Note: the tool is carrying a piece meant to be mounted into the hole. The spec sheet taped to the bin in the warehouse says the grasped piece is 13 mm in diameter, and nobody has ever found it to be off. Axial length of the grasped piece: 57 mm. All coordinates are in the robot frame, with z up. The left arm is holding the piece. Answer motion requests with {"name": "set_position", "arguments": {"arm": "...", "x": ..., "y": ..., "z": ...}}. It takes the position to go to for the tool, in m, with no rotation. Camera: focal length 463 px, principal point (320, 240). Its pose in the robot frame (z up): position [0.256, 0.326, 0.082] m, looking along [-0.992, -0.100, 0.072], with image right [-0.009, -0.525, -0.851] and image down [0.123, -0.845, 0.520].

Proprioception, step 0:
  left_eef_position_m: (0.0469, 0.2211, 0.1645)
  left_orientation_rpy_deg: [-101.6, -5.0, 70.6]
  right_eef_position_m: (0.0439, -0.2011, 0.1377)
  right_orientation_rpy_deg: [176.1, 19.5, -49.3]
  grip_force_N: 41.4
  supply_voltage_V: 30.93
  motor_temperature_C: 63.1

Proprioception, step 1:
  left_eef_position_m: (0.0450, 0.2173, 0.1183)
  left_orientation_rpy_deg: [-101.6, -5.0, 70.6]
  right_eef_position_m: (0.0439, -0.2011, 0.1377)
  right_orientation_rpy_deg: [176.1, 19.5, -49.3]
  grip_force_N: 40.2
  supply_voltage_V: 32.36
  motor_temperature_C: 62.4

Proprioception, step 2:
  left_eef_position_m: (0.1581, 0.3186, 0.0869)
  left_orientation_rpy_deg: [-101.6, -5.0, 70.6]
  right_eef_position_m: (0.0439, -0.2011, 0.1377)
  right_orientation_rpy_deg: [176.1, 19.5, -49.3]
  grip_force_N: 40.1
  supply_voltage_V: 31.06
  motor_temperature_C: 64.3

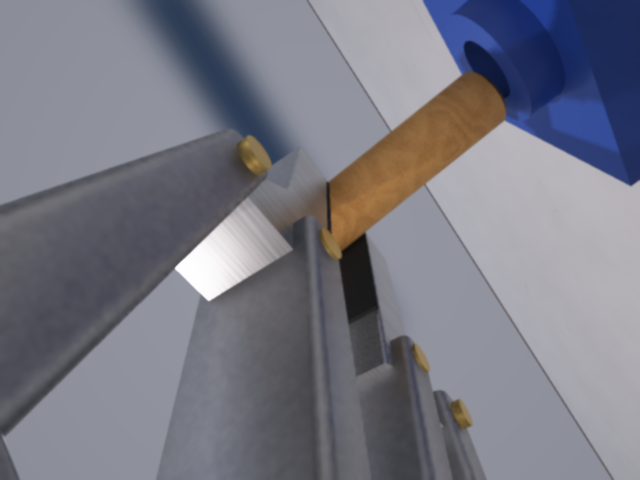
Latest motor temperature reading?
64.3 C
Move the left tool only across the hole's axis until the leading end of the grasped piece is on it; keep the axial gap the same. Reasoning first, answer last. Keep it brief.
Now at (0.1581, 0.3186, 0.0869)
Move by (0.0031, 0.0041, 0.0008)
x: 0.1581 + 0.0031 = 0.1612
y: 0.3186 + 0.0041 = 0.3227
z: 0.0869 + 0.0008 = 0.0877
Final answer: {"name": "set_position", "arguments": {"arm": "left", "x": 0.1612, "y": 0.3227, "z": 0.0877}}
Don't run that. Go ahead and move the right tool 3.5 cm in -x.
{"name": "set_position", "arguments": {"arm": "right", "x": 0.0089, "y": -0.2011, "z": 0.1377}}
